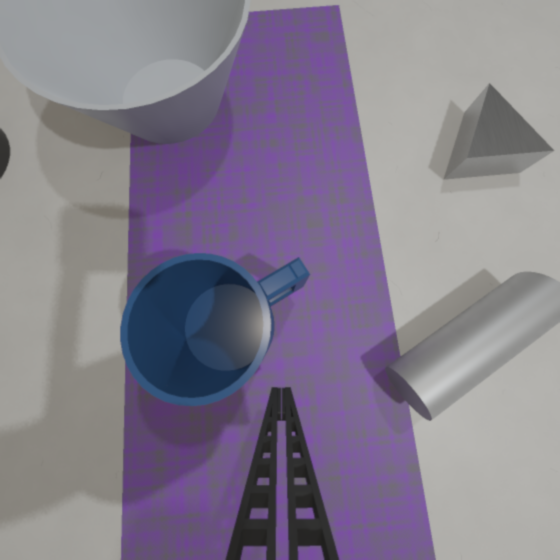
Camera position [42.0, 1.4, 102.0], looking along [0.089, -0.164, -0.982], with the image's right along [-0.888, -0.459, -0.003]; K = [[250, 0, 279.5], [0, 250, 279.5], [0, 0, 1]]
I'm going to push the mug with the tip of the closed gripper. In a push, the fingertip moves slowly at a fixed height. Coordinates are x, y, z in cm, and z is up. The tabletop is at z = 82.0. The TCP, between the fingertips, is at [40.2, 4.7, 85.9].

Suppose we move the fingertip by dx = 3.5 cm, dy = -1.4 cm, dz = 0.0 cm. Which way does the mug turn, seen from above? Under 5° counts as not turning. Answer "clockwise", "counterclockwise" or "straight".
straight
